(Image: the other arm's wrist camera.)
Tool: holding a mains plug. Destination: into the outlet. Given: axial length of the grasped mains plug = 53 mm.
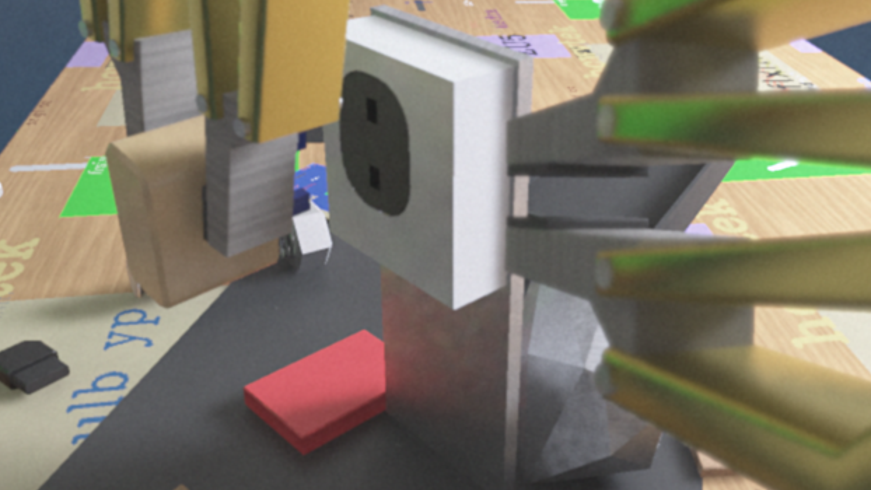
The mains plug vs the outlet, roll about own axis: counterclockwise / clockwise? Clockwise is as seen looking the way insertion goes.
clockwise

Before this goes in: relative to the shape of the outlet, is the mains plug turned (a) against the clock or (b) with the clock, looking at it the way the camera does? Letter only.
b

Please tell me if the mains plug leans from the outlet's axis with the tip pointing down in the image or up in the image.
up

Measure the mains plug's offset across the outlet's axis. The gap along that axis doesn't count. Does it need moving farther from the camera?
No.

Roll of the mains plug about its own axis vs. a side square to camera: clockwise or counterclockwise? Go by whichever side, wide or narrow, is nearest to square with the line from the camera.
clockwise

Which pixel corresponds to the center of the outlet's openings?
[373, 144]

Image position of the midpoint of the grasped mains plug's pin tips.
[305, 167]

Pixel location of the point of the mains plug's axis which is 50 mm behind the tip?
[143, 226]

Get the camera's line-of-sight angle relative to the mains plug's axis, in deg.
63°

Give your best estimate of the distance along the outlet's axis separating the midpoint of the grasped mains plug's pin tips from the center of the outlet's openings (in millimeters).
17.5 mm

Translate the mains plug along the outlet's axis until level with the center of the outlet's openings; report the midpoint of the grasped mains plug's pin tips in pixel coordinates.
[354, 153]

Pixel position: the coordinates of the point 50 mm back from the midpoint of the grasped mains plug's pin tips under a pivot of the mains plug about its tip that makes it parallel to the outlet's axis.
[141, 217]

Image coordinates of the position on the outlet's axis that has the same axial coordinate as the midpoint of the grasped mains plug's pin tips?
[323, 159]
